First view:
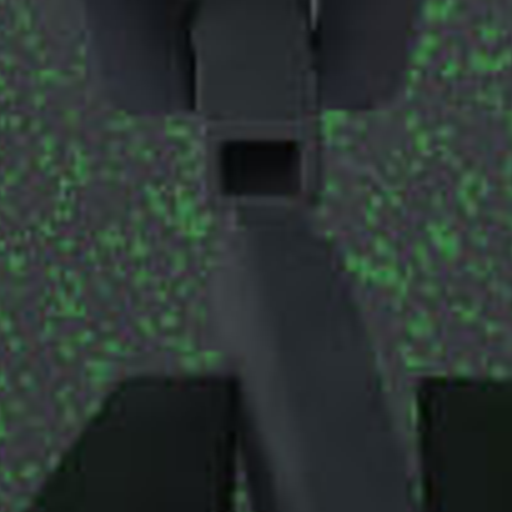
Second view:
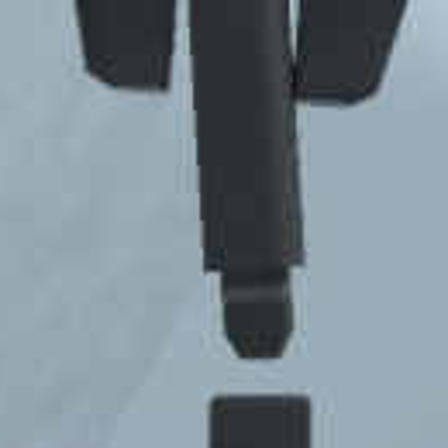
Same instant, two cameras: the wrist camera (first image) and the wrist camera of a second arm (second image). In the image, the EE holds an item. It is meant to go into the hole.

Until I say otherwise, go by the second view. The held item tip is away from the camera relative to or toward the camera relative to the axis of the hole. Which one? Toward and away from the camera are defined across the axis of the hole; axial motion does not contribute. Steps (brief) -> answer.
The second view: leading end at [261, 359], hole at [260, 396]
The first view: leading end at [263, 219], hole at [261, 168]
Let g be the gap along the axis, d the offset away from the second view's camera, and s the offset to the right in the second view
s ≈ 0.0 mm
In the second view it looks 3.1 mm out along the axis: 1.0 g + 0.06 d = 3.1
In the first view it looks 3.4 mm out along the axis: 0.45 g + 0.89 d - 0.07 s = 3.4
Solving: g = 3.0 mm, d = 2.3 mm
Answer: Away

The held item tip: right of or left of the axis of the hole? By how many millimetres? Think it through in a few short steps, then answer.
Leading end at [261, 359], hole at [260, 396]
Gap along the axis ≈ 3.0 mm
Pushed straight in, it lands at [260, 394]
Its miss has a component of 0.1 px left
Scale that way ≈ 11.92 px/mm
Offset = 0.1 / 11.92 = 0.0 mm
Answer: 0.0 mm

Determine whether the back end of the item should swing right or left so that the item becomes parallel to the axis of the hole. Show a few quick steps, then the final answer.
Leading end at [261, 359]
30 mm back along its center line: [238, 7]
If it were straight, that would be at [263, 7]
The difference has a component of 25.3 px left
At about 11.74 px/mm, that's 25.3 / 11.74 = 2.2 mm
Its back end leans asin(2.2 / 30) = 4° that way, so its leading end points right
Answer: Right

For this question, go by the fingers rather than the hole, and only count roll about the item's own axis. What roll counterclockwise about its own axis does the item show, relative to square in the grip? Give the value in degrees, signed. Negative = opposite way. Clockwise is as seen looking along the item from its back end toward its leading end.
-12

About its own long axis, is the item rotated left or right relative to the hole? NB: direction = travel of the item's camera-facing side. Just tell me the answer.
Left
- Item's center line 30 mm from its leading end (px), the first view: [326, 473]
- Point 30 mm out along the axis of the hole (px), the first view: [284, 411]
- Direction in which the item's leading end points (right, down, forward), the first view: [-0.11, -0.33, 0.94]
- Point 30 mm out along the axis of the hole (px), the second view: [263, 38]
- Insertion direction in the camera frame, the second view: [-0.01, 1.00, -0.03]
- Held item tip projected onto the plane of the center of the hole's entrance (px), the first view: [261, 198]
